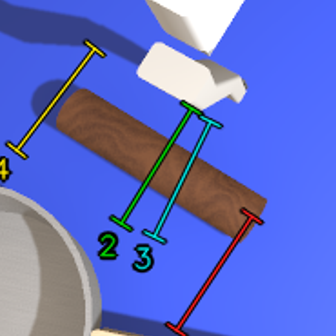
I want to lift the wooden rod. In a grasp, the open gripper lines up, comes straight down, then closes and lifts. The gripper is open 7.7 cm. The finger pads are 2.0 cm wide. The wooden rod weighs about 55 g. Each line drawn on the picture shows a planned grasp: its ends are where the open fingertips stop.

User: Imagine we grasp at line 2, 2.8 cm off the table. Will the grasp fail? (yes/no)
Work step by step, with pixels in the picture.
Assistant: Open fingertips: (121, 223) and (191, 108)
Way in: clear.
The fingers overlap it by 0.2 cm from their tips.
They meet a corner or a slope.
That's too steep for friction to hold.
Answer: yes
